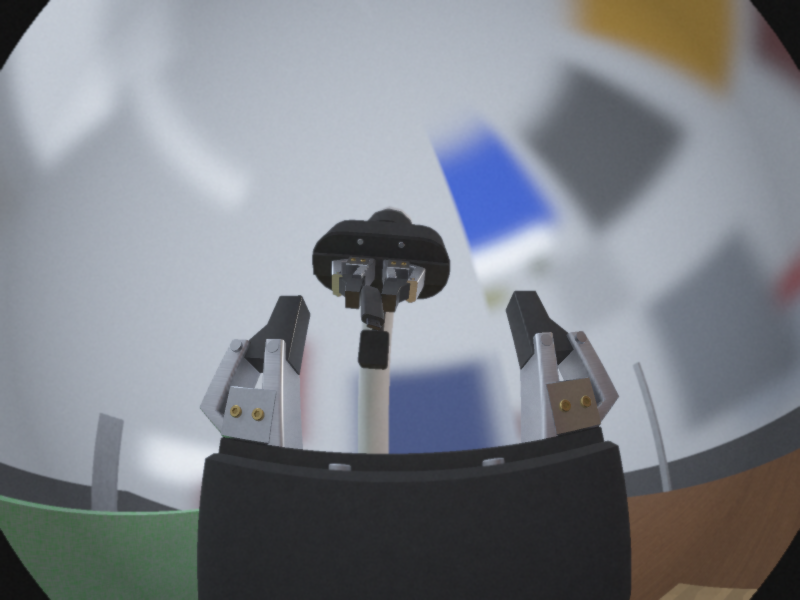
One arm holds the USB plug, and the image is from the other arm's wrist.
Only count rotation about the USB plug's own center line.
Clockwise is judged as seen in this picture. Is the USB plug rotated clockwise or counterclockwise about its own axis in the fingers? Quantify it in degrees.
Clockwise, 19 degrees

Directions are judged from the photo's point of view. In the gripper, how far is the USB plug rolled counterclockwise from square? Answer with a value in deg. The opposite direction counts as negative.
-19

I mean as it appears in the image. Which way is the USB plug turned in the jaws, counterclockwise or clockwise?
Clockwise

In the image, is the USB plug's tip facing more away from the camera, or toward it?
Toward
